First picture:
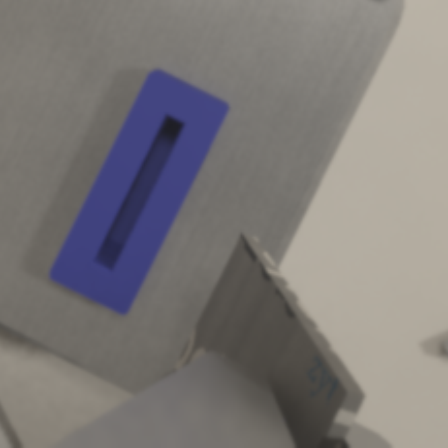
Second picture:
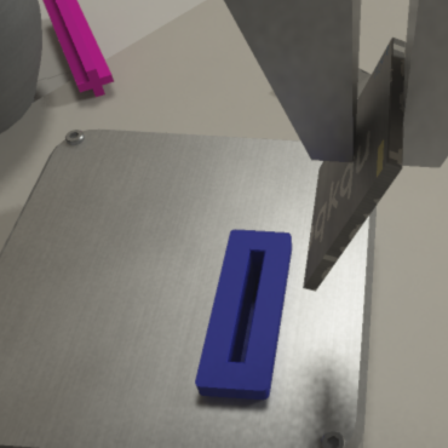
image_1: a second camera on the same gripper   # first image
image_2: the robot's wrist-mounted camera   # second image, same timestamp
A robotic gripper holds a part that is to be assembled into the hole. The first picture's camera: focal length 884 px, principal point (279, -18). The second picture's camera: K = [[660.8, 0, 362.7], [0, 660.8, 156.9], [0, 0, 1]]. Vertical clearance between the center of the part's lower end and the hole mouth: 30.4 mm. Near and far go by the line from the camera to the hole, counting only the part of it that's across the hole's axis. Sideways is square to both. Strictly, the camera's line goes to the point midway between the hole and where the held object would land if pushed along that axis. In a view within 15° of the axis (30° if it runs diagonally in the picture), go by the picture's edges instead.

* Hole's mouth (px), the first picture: (138, 193)
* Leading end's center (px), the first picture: (203, 326)
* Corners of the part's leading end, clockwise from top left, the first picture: (241, 232), (256, 237), (165, 420), (149, 416)
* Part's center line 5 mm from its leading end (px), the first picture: (213, 349)
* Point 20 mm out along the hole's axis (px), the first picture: (113, 228)
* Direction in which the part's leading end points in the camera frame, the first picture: [-0.32, -0.15, 0.94]
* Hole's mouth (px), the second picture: (247, 302)
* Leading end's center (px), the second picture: (317, 226)
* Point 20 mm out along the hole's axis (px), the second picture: (235, 246)
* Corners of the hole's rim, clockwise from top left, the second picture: (250, 250), (264, 250), (243, 362), (227, 361)
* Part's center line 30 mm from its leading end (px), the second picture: (391, 105)
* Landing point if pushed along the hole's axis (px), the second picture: (321, 316)
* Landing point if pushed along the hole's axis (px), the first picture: (220, 249)
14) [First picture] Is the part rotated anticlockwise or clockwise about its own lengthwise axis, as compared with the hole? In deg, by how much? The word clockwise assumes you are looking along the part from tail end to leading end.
0°
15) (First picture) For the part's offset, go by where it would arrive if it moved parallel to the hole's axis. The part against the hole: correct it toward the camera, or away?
toward the camera
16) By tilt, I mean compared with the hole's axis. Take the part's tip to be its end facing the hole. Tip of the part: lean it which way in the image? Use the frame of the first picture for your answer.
Right
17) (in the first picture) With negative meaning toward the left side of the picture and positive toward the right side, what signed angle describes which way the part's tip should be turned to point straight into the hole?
+21°
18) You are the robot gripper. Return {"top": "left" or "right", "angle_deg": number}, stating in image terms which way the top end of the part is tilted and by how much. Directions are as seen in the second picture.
{"top": "right", "angle_deg": 20}
